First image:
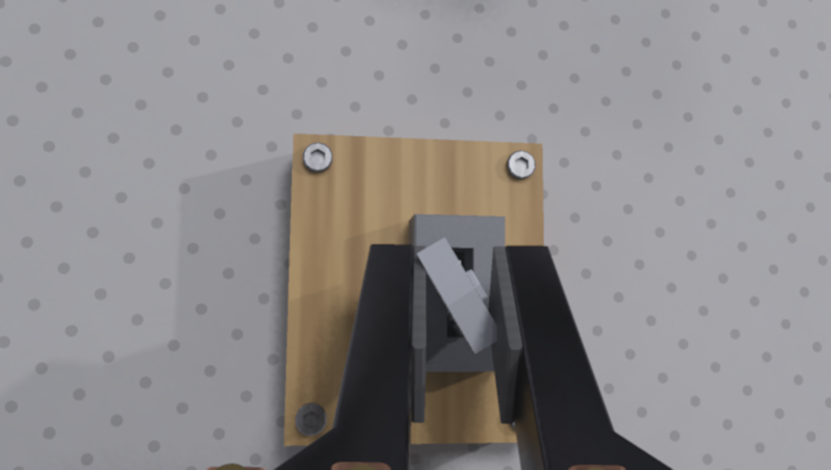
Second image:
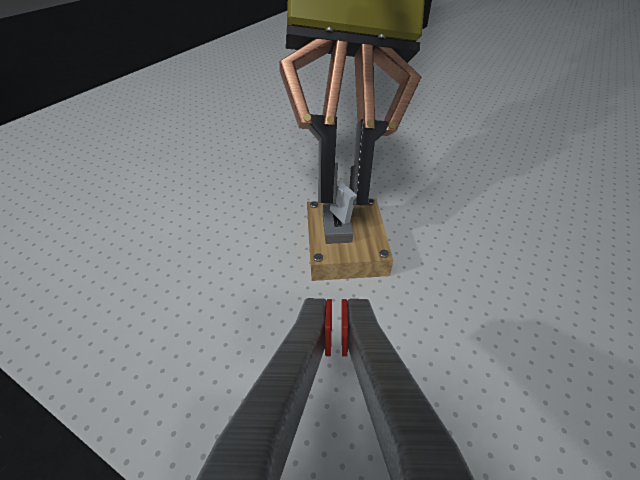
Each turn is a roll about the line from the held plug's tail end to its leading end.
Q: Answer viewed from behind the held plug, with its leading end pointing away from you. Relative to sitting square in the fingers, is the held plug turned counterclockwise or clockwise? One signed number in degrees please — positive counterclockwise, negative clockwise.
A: 31
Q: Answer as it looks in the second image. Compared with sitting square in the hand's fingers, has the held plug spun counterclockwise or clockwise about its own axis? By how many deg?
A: Counterclockwise, 31°
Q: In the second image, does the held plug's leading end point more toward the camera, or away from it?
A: Away
